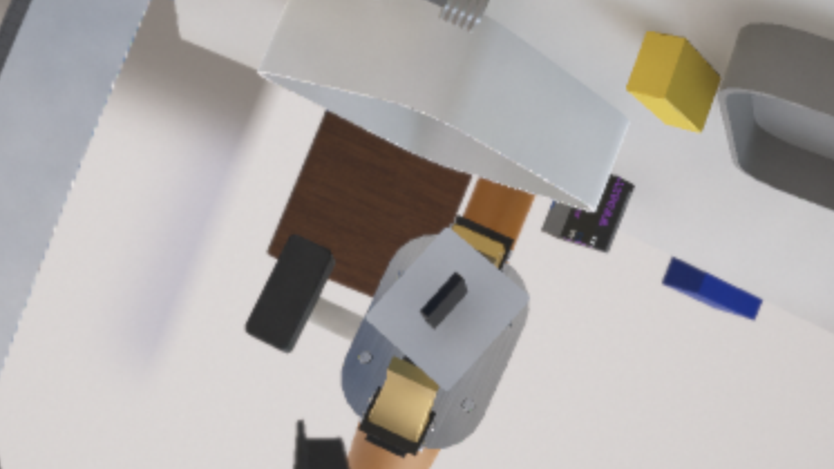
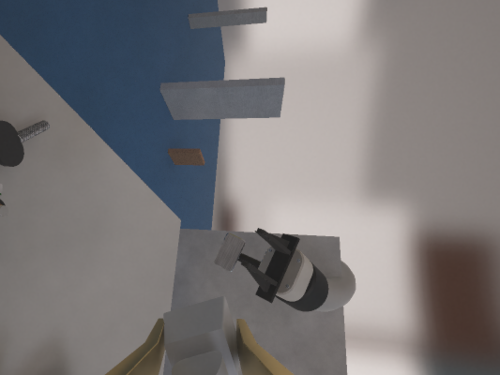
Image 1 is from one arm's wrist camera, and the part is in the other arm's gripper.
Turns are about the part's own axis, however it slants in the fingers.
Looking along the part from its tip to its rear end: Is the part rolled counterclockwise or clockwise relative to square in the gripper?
Clockwise
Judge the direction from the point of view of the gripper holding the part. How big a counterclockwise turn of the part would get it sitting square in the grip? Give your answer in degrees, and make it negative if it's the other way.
-18
